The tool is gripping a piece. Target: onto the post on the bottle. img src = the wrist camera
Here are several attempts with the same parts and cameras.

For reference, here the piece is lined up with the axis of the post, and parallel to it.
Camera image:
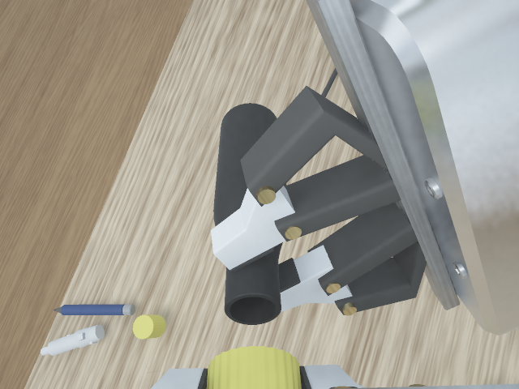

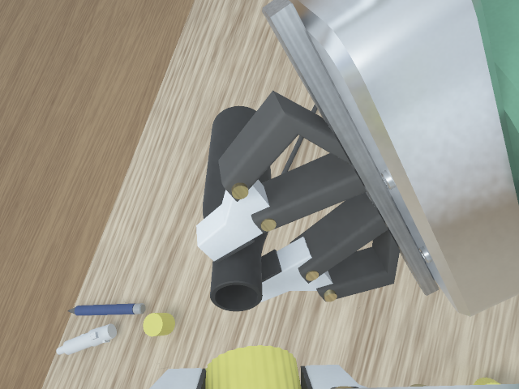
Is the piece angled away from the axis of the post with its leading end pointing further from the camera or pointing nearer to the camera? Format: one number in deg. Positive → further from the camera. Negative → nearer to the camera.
0

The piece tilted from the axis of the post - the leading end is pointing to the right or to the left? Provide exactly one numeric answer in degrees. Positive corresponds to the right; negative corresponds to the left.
-5

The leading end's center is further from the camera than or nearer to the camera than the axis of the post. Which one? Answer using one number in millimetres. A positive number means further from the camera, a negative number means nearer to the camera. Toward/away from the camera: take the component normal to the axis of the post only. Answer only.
-6

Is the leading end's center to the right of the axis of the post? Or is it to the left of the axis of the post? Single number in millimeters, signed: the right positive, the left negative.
4
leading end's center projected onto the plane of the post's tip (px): (250, 286)
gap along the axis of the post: 25 mm

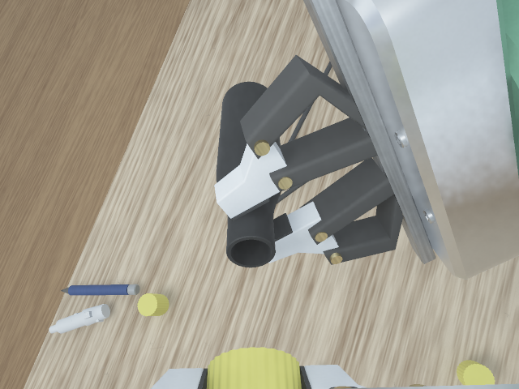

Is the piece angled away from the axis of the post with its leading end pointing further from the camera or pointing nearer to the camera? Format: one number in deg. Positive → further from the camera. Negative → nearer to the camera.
-1

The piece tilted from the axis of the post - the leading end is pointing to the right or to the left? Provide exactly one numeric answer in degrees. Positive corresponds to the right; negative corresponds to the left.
0

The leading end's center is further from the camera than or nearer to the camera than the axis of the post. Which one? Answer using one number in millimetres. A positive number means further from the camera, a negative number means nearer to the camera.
-2

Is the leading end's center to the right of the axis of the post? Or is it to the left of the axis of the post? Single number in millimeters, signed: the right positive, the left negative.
0
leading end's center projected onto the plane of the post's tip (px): (252, 249)
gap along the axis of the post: 39 mm

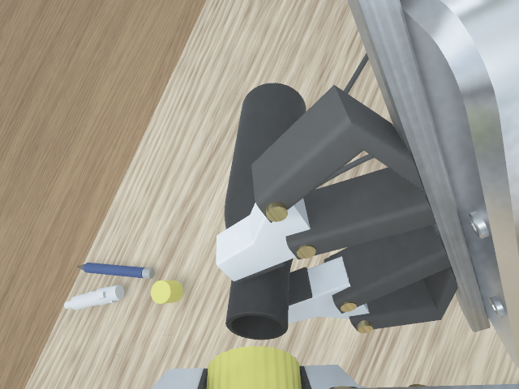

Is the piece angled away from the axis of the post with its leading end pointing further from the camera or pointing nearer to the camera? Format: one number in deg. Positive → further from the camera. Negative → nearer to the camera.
6

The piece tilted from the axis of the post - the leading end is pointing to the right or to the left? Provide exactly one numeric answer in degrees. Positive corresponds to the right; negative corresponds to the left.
-5

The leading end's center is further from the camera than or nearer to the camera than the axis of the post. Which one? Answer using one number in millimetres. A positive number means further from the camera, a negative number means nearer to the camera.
4
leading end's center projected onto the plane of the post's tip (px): (256, 334)
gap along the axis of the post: 9 mm

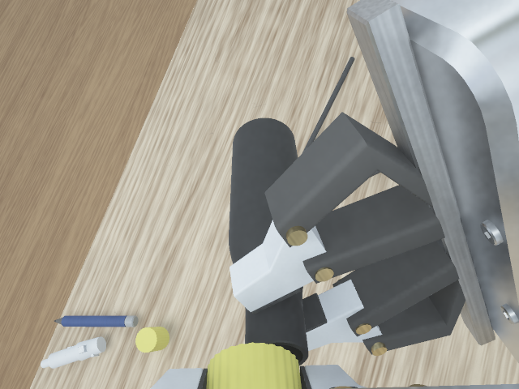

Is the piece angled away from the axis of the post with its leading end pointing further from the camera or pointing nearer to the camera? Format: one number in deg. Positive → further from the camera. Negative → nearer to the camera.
4

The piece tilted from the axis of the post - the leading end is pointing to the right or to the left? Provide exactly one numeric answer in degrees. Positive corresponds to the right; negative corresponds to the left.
-1

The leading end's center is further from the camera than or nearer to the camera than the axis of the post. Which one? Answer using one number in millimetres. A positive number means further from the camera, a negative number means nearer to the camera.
1

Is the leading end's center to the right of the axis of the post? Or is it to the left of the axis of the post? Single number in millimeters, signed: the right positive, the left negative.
-6
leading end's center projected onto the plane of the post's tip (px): (253, 360)
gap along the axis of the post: 2 mm

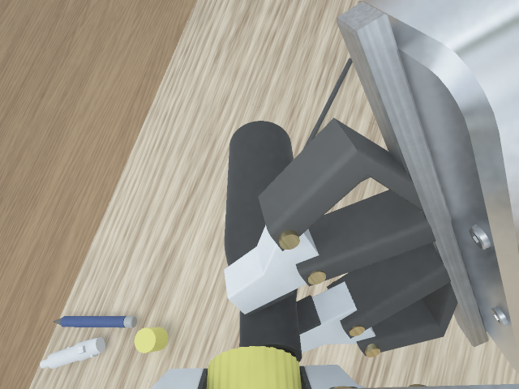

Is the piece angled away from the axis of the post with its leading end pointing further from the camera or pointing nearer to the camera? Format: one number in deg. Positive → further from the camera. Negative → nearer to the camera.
0

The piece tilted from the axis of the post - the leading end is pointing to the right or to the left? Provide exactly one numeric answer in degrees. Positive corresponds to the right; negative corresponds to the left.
0

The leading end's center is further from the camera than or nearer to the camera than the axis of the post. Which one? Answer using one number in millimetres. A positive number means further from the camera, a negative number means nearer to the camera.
-1

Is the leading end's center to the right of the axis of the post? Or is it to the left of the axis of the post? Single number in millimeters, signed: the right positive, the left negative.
-4
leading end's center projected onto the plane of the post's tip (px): (253, 358)
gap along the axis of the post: 3 mm

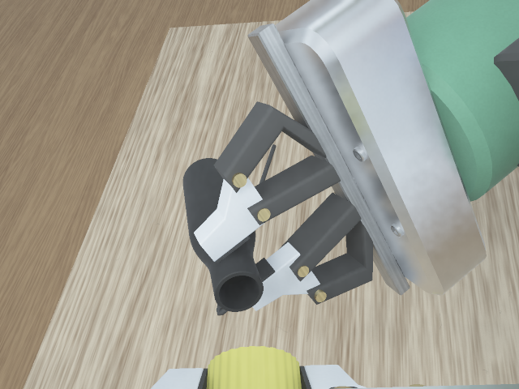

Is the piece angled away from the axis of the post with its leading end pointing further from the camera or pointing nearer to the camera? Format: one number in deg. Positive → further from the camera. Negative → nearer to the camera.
-15

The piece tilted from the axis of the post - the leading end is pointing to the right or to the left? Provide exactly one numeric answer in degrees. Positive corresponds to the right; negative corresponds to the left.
14

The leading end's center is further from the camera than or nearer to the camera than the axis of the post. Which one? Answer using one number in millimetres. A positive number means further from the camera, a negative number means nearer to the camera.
-1

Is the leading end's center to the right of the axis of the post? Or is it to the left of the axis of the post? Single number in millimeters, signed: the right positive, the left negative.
-2
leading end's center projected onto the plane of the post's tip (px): (233, 291)
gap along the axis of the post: 31 mm

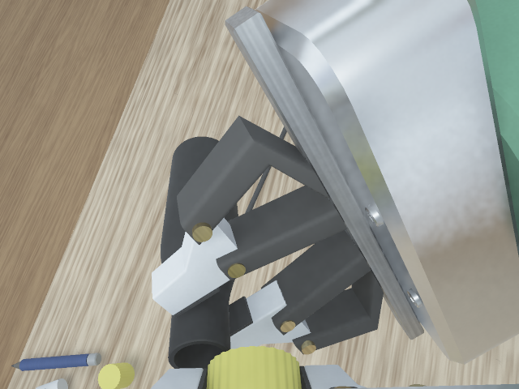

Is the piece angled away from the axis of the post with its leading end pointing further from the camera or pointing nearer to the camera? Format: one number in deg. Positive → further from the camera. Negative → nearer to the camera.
-5

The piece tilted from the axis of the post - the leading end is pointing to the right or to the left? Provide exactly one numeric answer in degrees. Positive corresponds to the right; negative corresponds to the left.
5

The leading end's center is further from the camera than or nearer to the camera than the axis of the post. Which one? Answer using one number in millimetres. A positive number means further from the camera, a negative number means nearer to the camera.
-1

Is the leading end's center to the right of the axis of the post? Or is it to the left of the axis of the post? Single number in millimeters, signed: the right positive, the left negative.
14
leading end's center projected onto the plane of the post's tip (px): (252, 351)
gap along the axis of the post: 5 mm
